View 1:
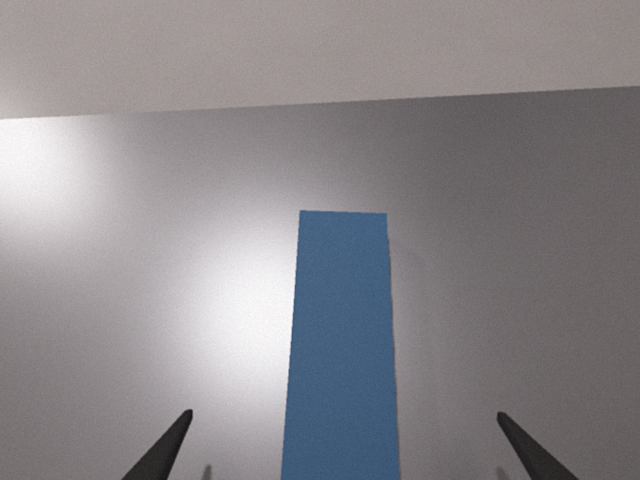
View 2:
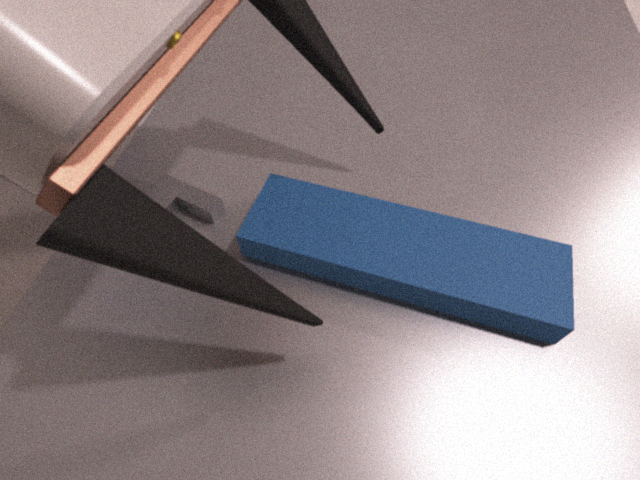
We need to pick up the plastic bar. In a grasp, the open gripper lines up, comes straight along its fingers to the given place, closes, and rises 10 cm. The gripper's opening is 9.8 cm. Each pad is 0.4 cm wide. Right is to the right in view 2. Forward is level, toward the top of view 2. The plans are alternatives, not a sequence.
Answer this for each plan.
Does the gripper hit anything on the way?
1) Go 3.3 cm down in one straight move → Yes
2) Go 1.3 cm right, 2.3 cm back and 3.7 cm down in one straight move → Yes
